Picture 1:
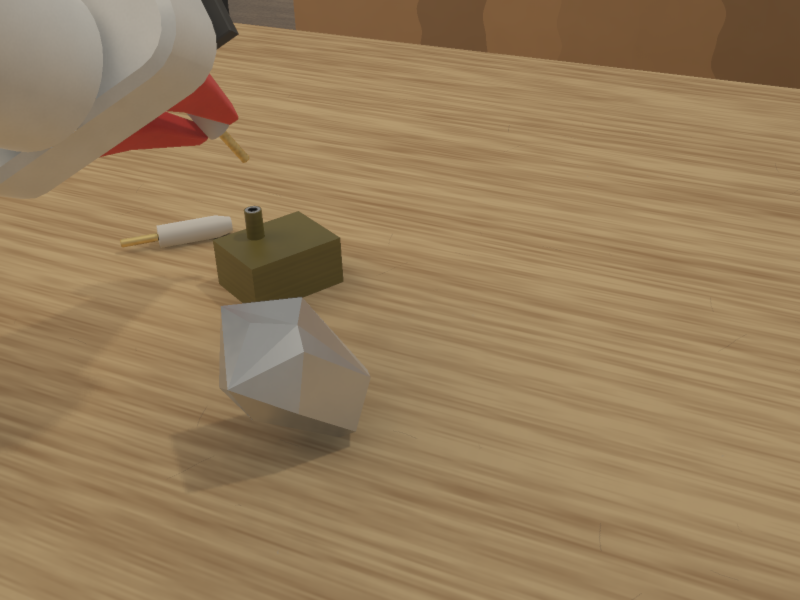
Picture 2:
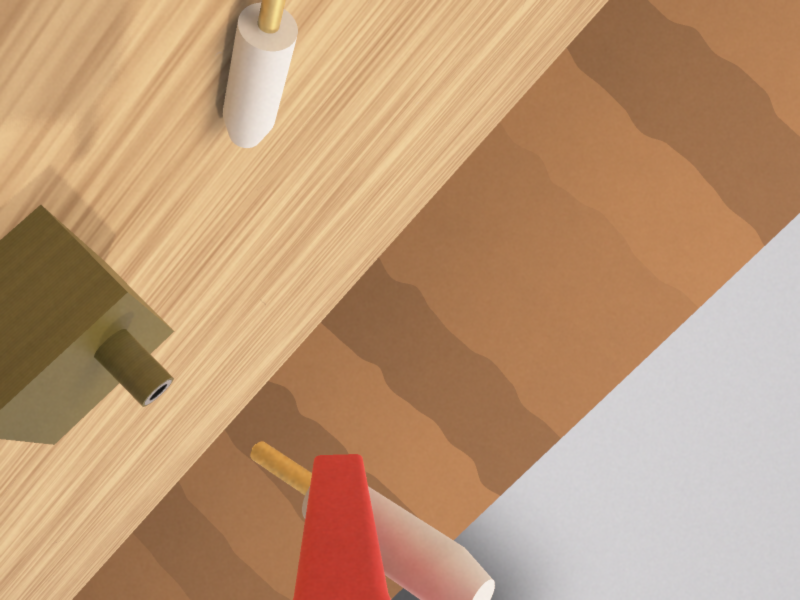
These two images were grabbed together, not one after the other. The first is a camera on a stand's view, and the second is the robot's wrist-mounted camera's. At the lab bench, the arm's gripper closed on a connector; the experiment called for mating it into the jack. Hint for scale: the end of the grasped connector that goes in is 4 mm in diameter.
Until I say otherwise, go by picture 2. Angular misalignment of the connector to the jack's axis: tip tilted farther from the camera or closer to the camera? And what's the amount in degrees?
farther, 32 degrees
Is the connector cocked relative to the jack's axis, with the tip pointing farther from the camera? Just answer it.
yes
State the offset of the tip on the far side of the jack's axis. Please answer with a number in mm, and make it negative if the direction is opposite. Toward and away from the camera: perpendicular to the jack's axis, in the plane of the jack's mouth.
+2.3
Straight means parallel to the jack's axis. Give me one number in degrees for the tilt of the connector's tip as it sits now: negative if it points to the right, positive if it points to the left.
+9°
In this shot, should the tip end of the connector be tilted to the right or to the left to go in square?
It should be tilted to the right.
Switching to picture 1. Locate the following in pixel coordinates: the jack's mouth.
[252, 209]
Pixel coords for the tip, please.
[246, 160]
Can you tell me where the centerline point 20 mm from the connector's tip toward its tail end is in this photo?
[216, 127]
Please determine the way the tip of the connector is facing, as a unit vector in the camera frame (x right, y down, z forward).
[0.55, 0.62, 0.55]
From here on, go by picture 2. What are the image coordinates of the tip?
[256, 449]
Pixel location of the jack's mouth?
[158, 392]
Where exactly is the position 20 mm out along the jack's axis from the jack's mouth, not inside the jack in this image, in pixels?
[232, 467]
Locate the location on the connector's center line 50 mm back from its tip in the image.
[465, 588]
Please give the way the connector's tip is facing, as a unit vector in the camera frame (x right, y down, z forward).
[-0.76, -0.36, 0.54]
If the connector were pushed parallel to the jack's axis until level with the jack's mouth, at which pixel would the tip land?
[181, 373]
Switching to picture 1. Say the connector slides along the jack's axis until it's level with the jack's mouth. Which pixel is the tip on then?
[252, 203]
